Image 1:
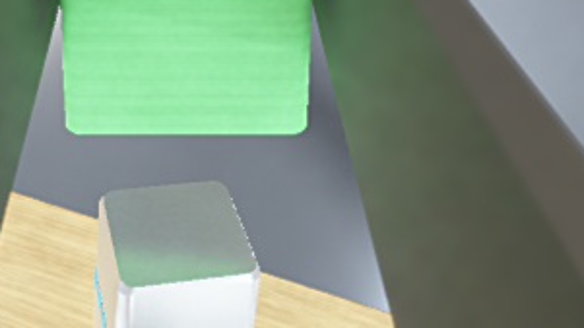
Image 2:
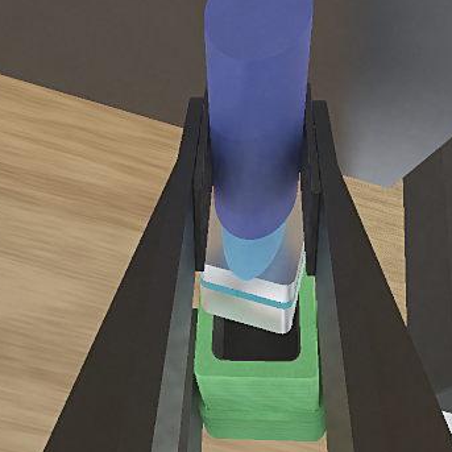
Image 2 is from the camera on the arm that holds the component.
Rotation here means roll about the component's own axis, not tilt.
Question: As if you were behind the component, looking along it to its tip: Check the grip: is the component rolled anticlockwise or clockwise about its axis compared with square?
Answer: clockwise
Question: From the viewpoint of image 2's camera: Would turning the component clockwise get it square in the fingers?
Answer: no
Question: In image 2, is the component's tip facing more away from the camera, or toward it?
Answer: away
